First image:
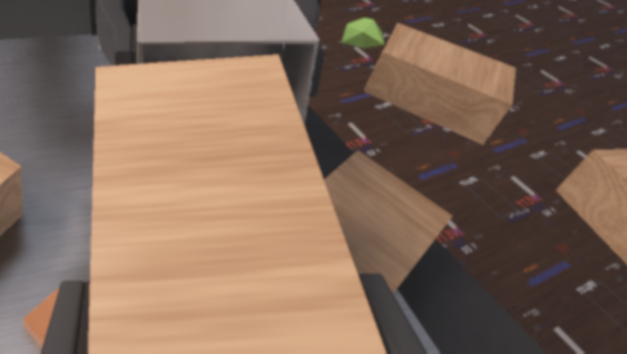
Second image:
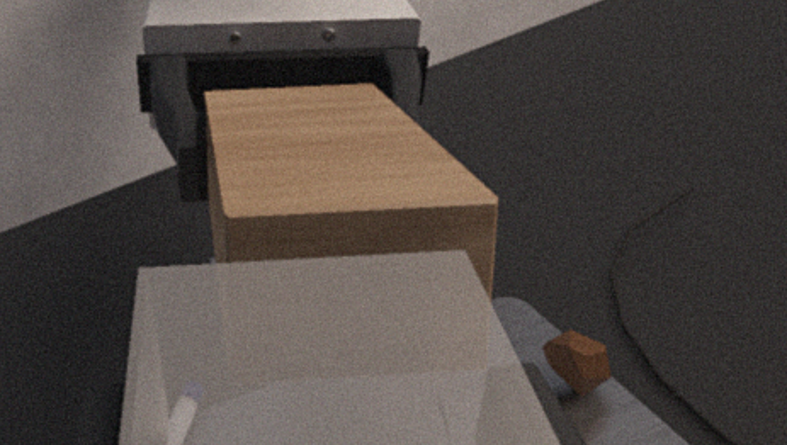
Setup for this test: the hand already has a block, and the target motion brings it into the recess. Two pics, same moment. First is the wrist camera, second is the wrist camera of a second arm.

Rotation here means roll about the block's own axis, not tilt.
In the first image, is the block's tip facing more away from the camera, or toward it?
Away

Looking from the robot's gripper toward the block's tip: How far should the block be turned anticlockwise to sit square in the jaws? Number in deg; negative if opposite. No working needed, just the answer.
0.4
